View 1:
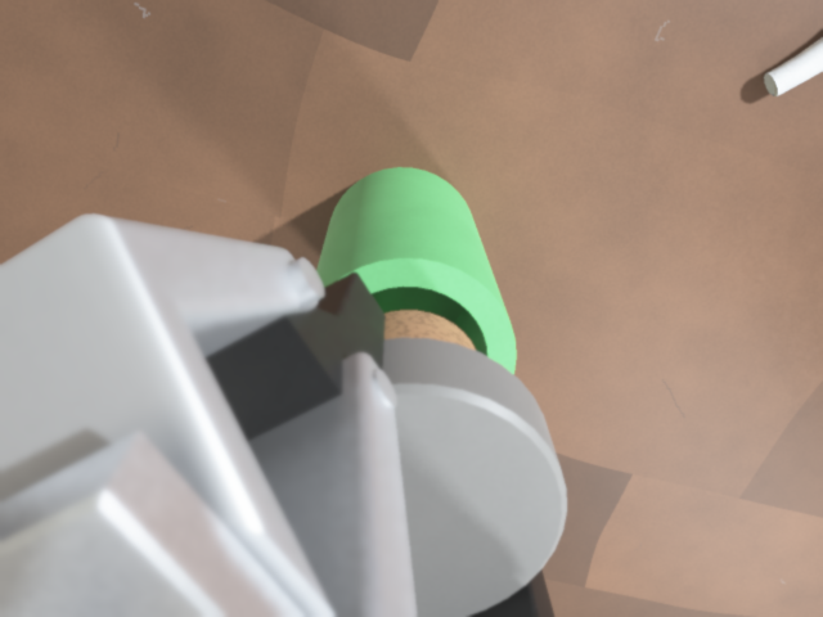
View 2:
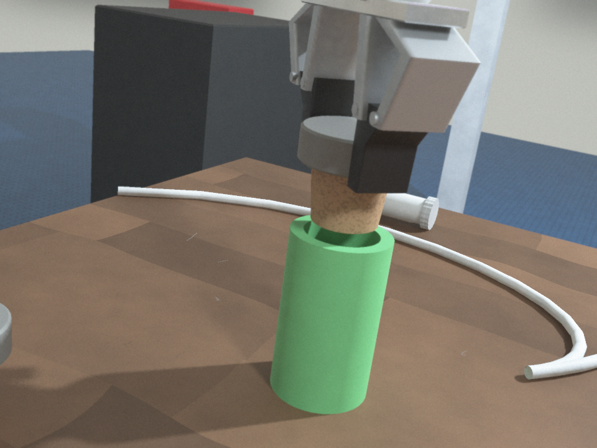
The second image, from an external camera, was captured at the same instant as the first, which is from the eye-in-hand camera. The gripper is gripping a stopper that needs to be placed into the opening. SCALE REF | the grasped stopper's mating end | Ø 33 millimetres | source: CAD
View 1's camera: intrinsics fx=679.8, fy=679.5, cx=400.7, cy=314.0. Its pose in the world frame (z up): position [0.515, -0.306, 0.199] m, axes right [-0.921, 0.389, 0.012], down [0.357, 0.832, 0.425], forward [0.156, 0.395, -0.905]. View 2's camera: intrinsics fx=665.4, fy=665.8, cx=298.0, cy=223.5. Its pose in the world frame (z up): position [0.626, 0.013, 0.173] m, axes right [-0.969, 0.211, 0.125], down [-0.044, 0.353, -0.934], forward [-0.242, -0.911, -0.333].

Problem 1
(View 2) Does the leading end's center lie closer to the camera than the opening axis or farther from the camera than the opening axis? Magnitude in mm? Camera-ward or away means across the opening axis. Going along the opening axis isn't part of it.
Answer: 0 mm
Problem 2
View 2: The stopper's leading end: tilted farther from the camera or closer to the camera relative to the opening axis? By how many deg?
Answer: farther, 1 degree
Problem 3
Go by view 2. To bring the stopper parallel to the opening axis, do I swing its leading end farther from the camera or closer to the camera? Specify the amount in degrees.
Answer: closer, 1 degree
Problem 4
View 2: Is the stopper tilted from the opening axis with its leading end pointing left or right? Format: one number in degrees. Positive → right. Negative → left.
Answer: +1
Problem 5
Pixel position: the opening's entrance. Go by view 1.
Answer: (406, 361)
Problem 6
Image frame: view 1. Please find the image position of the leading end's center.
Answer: (407, 375)
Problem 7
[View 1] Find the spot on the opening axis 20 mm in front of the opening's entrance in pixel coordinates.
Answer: (408, 415)
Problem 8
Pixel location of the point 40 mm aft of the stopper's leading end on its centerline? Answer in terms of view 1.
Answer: (410, 520)
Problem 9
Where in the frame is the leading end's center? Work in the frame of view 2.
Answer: (344, 220)
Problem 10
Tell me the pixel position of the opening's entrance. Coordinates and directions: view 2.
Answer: (342, 232)
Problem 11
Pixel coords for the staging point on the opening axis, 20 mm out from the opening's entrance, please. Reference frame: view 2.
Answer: (349, 188)
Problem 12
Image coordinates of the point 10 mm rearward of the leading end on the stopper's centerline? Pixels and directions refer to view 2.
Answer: (347, 198)
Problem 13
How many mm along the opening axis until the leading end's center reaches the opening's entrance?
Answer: 5 mm
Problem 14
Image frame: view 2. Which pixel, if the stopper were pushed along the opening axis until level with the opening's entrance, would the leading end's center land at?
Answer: (342, 232)
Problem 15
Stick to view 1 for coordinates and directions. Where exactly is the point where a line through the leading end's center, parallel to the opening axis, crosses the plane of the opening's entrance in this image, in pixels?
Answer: (407, 362)
